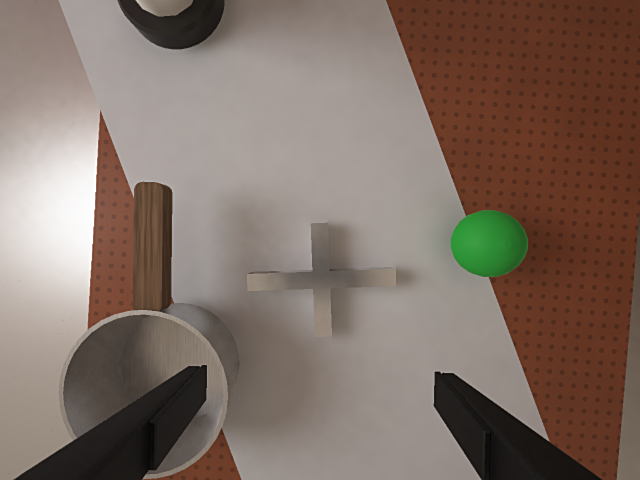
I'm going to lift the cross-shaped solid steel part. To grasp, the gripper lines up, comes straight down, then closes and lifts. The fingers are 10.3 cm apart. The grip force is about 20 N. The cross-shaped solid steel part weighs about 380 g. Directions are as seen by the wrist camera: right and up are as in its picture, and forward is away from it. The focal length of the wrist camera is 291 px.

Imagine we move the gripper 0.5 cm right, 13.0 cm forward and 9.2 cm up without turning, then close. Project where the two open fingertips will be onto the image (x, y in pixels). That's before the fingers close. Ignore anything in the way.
(268, 209) and (382, 212)

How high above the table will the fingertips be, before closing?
0.8 cm

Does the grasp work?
No.

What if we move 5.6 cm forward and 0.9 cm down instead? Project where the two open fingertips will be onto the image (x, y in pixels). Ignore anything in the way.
(240, 353) and (399, 357)

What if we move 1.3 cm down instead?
(207, 410) and (433, 417)

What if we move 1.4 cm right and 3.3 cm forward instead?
(253, 353) and (434, 358)

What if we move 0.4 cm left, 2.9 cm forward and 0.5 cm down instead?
(220, 366) and (405, 371)
